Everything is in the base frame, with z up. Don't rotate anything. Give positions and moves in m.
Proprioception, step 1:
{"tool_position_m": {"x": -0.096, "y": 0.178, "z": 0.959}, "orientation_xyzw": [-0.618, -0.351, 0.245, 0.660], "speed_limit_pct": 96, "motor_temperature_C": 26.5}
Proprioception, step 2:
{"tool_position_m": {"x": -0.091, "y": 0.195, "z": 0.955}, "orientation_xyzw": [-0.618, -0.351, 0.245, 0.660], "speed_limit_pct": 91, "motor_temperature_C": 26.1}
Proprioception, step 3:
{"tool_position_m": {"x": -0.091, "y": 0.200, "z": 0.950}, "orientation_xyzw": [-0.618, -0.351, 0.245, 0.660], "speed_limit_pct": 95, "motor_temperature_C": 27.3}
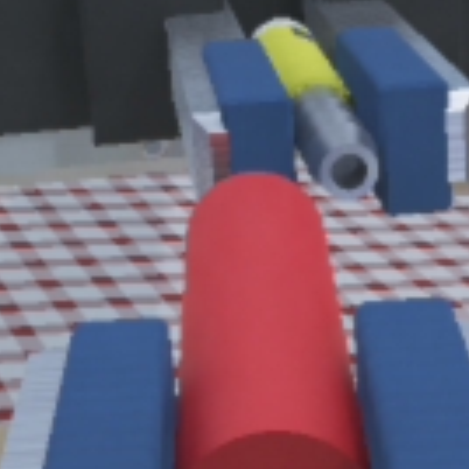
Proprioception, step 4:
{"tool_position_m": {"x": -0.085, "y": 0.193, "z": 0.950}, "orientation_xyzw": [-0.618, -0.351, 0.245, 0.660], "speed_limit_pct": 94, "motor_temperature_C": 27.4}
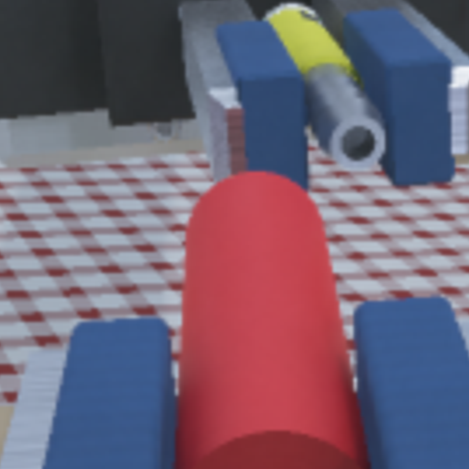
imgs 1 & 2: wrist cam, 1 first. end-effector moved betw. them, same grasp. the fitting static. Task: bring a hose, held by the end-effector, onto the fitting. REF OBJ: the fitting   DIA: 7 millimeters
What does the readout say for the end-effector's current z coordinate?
0.950
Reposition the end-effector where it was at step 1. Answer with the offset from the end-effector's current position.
{"x": -0.011, "y": -0.015, "z": 0.009}
